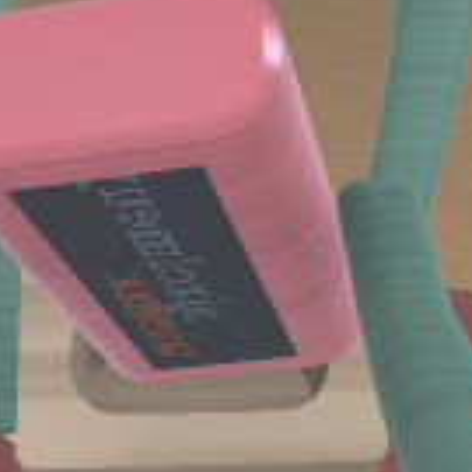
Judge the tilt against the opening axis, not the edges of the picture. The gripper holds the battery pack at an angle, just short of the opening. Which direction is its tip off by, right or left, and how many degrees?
Right, 13 degrees
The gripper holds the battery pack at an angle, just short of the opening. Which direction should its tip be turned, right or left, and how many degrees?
Left, 13 degrees
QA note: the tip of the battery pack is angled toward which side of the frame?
Right
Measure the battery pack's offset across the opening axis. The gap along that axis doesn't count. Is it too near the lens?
No
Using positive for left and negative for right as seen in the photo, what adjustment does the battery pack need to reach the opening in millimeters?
+3.7 mm
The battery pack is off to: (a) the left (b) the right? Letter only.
b
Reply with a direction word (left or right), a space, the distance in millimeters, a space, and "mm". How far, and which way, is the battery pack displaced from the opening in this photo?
right 3.7 mm
